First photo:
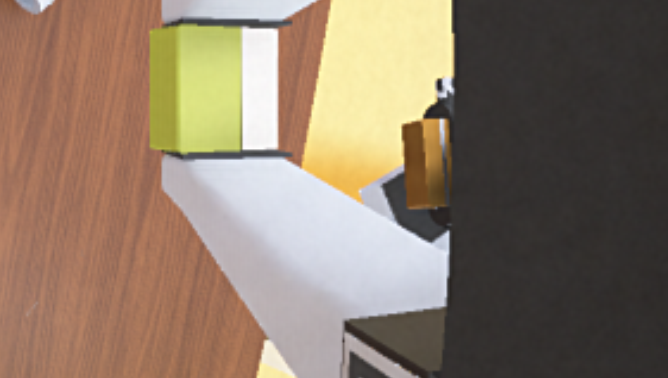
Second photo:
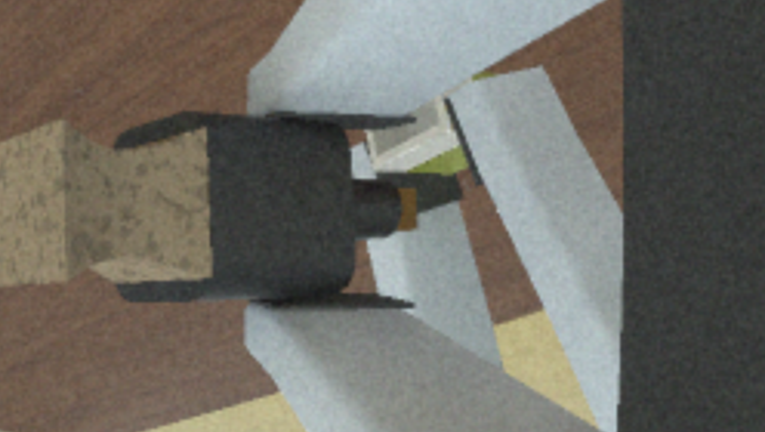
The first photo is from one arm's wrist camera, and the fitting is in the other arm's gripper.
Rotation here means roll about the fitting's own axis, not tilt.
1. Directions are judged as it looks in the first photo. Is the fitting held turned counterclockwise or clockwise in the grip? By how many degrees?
Clockwise, 5 degrees
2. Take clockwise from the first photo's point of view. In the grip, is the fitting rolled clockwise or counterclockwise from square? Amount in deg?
Clockwise, 5 degrees
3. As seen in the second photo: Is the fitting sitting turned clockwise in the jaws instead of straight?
No
